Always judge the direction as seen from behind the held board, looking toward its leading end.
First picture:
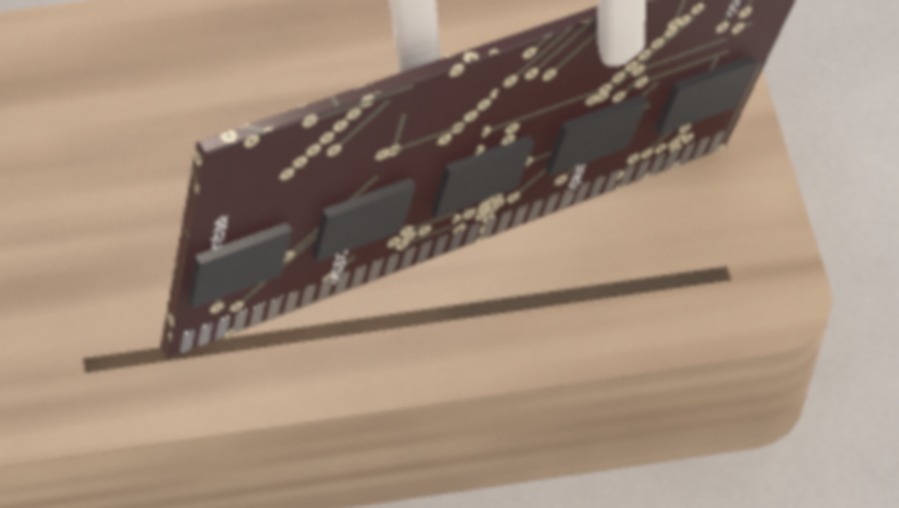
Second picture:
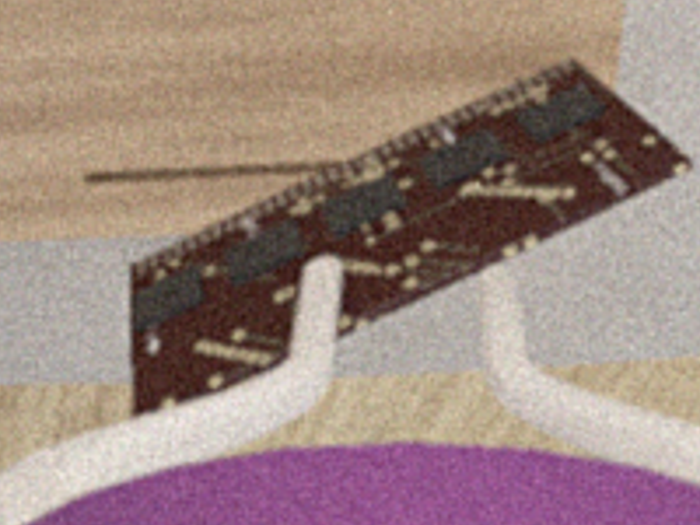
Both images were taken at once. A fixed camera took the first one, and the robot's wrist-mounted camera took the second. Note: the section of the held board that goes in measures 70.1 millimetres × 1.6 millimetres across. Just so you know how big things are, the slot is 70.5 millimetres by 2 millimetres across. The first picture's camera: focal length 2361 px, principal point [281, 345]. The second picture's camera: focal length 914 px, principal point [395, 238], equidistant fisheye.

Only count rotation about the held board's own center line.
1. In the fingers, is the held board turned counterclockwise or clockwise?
Counterclockwise
